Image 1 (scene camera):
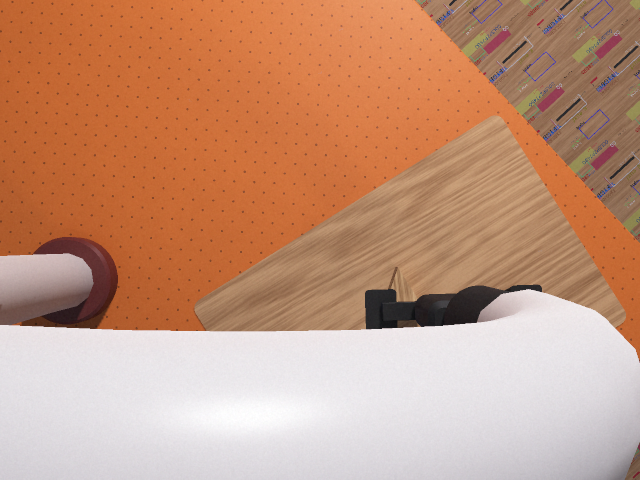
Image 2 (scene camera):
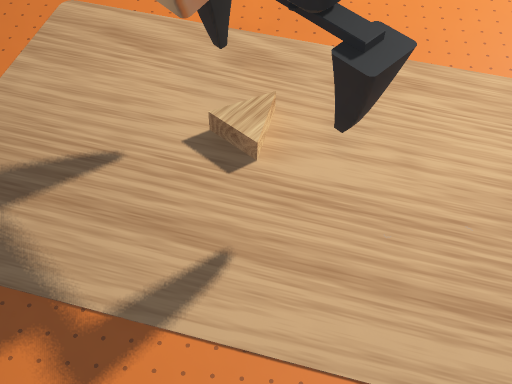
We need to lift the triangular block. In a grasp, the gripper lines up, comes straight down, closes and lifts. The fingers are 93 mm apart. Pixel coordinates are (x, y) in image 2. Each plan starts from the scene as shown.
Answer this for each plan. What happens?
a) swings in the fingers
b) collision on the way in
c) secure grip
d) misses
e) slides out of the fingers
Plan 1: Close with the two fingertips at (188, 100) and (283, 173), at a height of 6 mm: c
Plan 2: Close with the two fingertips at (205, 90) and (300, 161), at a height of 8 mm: c
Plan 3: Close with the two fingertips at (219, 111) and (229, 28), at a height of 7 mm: b
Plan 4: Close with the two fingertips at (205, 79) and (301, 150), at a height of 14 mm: c
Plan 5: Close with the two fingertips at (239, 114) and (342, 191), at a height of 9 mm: b
